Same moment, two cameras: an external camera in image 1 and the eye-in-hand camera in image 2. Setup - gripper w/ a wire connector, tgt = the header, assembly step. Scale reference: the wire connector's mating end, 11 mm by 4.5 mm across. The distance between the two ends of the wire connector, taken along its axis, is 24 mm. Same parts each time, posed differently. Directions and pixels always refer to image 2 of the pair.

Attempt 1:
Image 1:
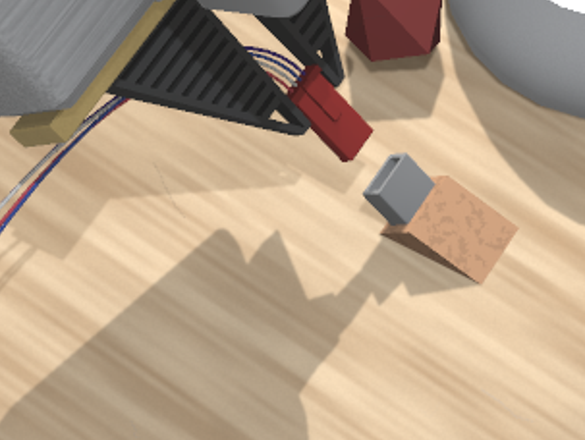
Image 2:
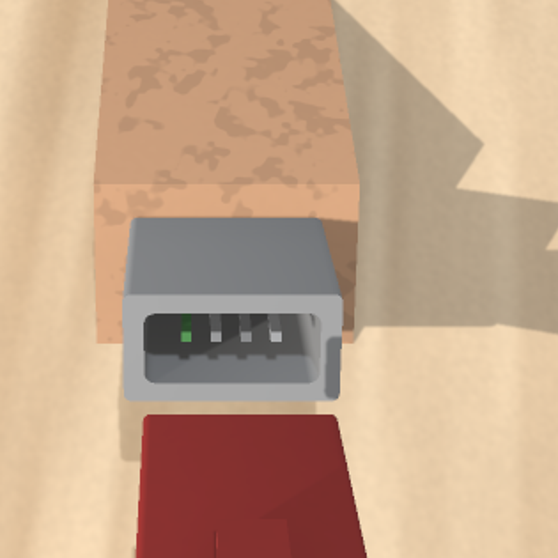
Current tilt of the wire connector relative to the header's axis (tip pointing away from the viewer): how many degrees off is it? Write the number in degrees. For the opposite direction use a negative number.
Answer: 0

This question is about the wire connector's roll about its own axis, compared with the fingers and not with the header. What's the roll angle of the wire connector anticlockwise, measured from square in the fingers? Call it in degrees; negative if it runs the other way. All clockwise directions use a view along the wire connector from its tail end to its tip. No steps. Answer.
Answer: 0

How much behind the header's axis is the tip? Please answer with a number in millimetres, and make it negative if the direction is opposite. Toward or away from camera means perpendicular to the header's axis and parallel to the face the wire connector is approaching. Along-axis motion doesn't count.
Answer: 0.0

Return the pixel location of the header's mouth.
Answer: (232, 348)

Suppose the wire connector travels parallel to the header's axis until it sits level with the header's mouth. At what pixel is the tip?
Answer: (232, 348)

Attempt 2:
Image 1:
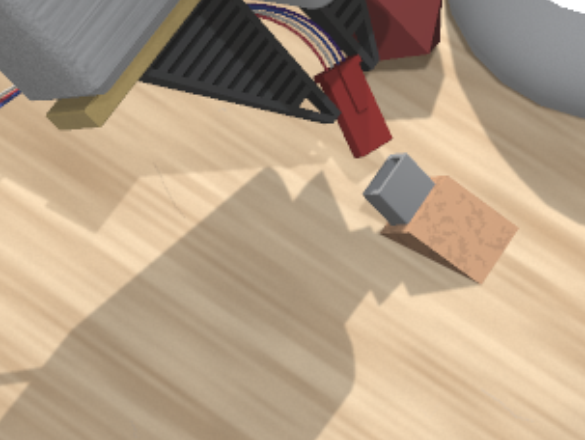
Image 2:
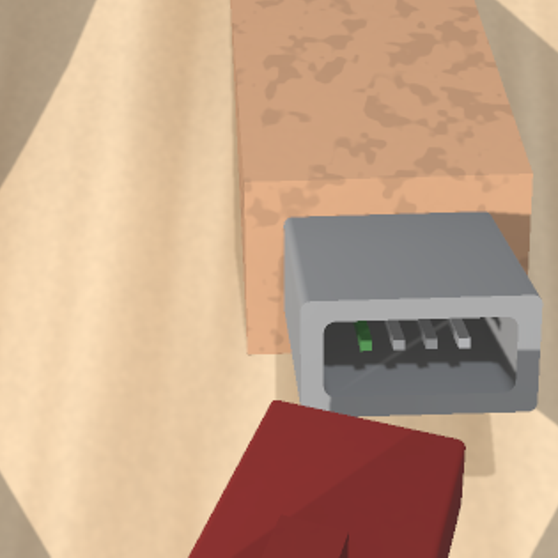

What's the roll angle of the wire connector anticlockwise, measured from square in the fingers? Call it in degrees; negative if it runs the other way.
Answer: 0

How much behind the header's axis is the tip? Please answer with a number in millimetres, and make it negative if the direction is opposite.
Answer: 1.3

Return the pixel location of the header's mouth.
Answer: (420, 357)

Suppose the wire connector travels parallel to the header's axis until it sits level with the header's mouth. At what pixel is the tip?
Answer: (351, 396)

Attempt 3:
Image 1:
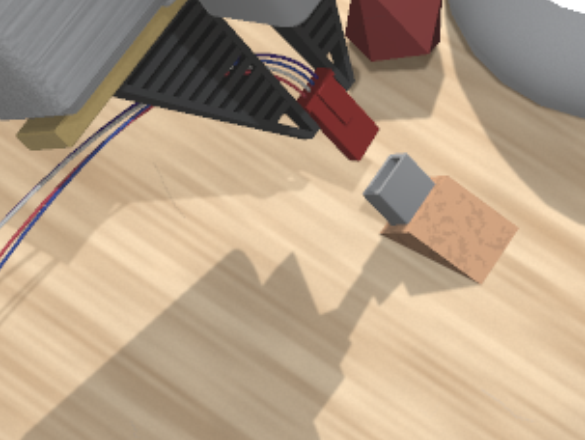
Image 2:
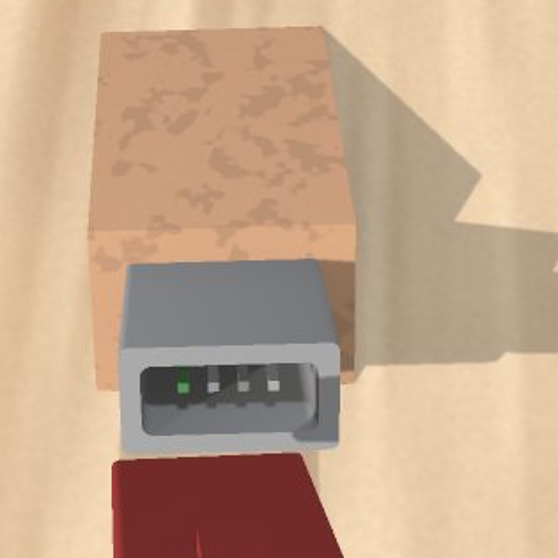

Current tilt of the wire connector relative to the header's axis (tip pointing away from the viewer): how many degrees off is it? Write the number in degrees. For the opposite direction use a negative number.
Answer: 11

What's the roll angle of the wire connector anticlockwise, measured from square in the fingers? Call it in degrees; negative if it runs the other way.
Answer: 0

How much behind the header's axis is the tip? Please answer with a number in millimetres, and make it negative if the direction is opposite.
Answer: -0.1

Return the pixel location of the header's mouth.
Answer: (229, 399)

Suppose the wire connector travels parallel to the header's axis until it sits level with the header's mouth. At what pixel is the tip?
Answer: (204, 399)

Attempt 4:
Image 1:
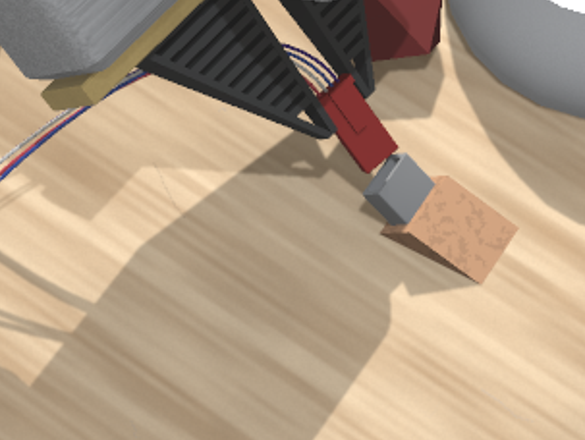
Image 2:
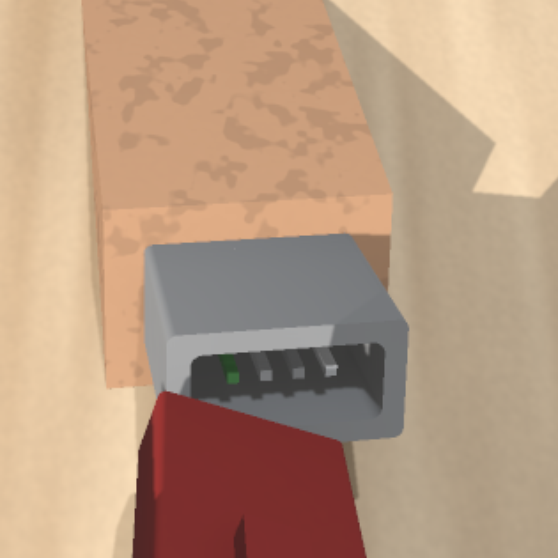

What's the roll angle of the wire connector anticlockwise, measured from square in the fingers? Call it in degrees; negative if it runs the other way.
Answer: -18

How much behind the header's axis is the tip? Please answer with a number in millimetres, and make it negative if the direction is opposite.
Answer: 1.1

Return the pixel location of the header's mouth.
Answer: (288, 388)

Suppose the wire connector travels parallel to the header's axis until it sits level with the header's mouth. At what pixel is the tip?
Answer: (233, 425)
